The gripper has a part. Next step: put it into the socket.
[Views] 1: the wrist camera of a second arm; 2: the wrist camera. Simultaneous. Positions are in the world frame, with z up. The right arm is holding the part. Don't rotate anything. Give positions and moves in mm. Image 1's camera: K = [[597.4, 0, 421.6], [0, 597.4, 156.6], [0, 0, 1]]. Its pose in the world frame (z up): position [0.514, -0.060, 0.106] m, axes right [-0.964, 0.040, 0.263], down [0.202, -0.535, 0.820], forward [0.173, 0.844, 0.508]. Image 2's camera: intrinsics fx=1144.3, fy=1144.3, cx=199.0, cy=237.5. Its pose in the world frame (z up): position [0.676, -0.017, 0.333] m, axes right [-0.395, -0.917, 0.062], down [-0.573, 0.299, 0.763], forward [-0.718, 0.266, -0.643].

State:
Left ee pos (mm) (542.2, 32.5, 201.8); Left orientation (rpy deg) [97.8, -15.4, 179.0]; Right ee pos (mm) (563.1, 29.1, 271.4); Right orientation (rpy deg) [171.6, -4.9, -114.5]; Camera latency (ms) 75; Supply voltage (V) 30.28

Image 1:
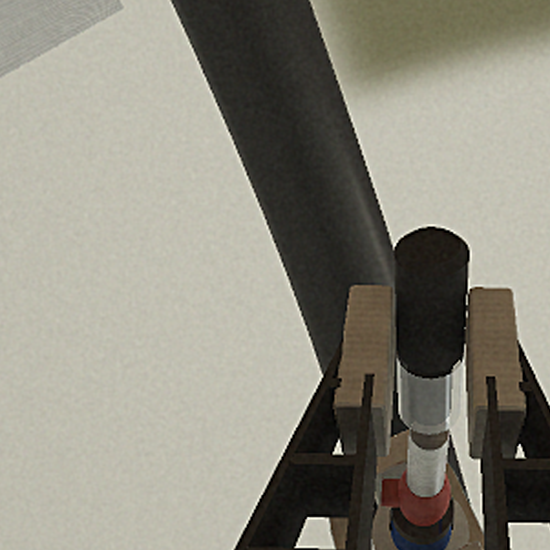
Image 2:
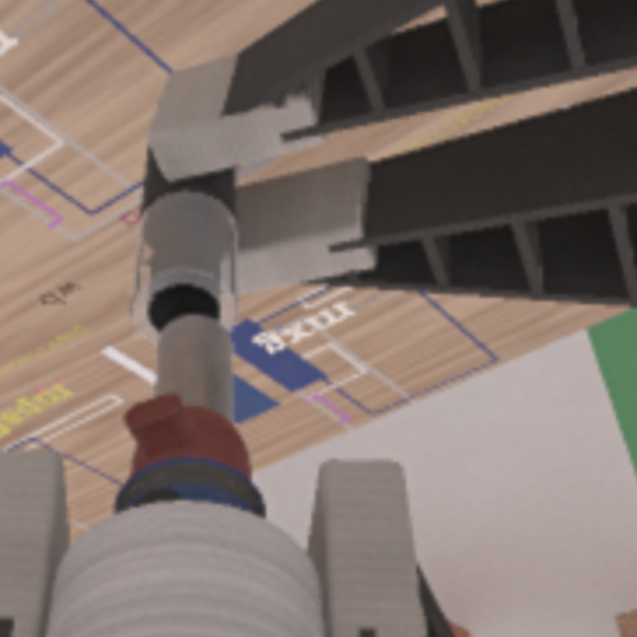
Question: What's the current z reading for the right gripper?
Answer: 271.4 mm
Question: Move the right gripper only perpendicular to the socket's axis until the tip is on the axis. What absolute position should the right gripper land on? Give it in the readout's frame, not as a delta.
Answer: (563.2, 31.0, 271.4)
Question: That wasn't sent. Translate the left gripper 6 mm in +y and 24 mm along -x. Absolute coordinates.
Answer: (518.2, 38.5, 201.8)
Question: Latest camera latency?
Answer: 75 ms
